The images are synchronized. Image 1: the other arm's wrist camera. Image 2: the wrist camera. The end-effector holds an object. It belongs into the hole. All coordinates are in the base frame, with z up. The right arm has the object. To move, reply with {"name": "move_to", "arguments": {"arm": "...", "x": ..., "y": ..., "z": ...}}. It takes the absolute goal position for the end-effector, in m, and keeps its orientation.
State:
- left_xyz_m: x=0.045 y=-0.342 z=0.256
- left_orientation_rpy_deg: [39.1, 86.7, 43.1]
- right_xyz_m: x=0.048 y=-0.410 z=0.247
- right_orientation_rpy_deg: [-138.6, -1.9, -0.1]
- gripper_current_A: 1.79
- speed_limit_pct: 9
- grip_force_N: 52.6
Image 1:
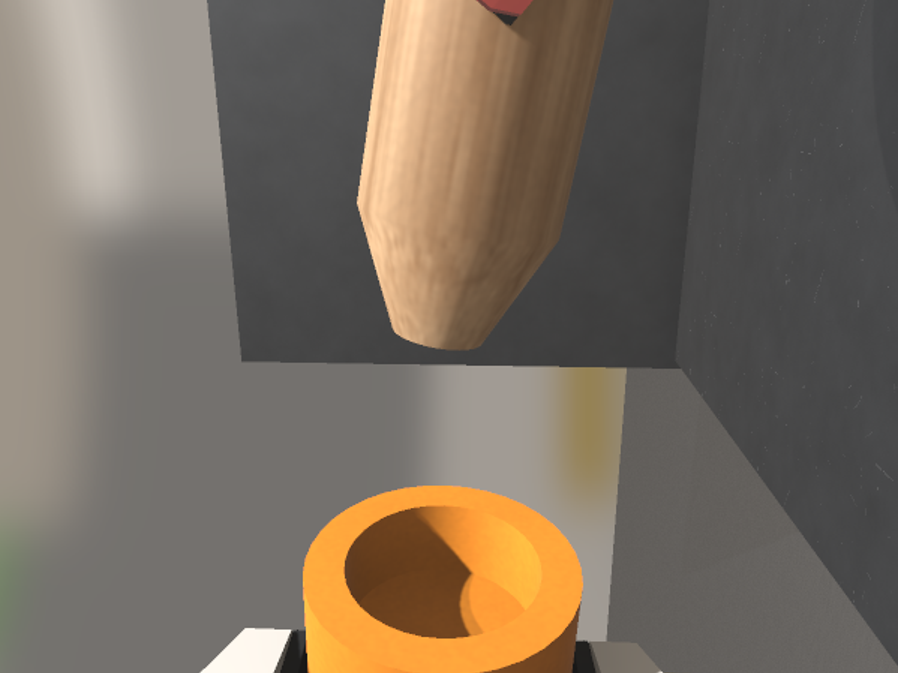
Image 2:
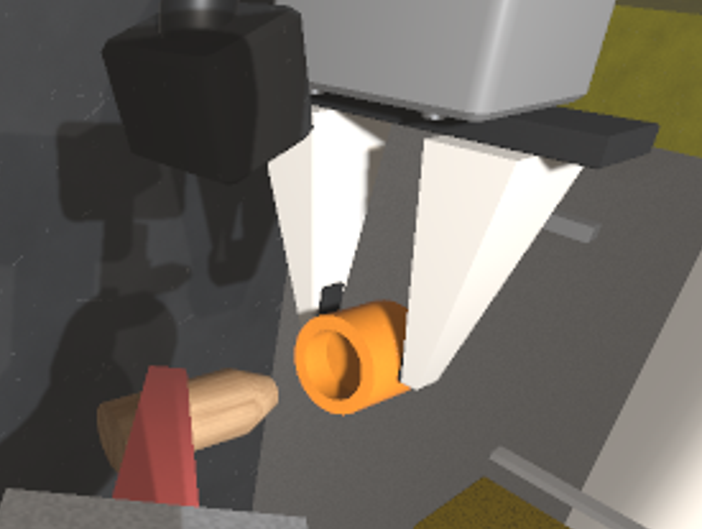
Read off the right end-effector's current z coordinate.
0.247
